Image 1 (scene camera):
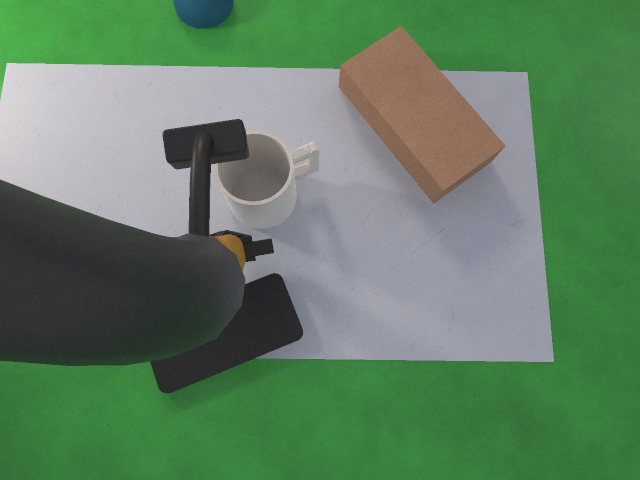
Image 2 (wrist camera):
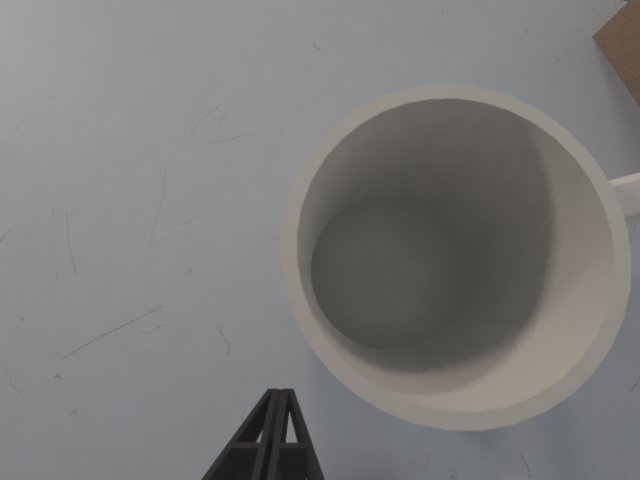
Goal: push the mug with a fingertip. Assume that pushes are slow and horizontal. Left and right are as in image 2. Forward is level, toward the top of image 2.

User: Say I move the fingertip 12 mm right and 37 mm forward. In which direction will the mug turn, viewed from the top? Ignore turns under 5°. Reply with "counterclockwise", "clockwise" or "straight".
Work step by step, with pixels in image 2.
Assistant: The push goes from (281, 398) to (316, 288).
In image 2, it goes mostly up.
The center of mass is at (420, 259).
The push's line passes left of the center of mass.
Pushing up, left of the center of mass, turns it clockwise.
Answer: clockwise
